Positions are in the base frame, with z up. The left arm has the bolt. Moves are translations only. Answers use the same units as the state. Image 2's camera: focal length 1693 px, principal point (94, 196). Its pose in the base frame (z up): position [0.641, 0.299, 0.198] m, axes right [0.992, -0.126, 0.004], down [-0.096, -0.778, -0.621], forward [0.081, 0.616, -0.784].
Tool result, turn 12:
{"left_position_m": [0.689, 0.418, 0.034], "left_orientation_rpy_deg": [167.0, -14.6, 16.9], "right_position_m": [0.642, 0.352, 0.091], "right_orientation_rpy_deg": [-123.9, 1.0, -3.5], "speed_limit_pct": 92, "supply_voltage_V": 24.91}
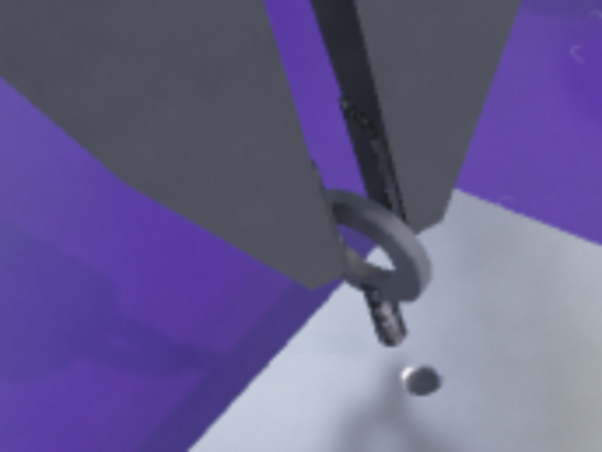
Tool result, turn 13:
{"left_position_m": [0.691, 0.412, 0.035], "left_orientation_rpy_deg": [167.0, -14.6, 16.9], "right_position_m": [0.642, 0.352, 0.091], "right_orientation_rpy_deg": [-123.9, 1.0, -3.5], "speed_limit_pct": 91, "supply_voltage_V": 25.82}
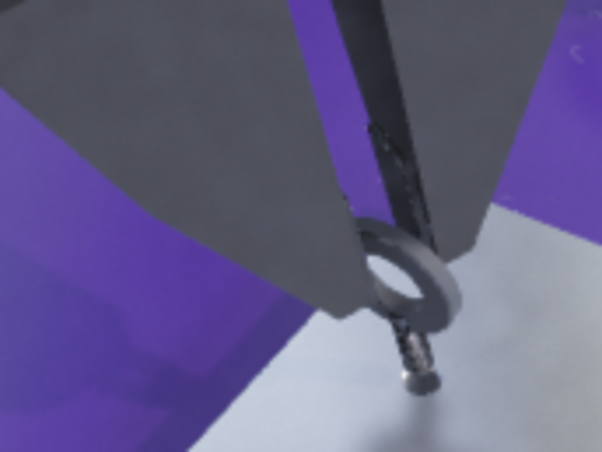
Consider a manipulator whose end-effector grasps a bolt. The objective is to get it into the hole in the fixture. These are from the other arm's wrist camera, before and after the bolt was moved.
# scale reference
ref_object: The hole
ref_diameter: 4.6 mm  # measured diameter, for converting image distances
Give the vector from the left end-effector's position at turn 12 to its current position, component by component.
[0.002, -0.006, 0.001]
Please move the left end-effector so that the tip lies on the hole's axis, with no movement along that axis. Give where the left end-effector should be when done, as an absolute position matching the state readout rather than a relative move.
[0.691, 0.412, 0.035]
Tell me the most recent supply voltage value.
25.82 V
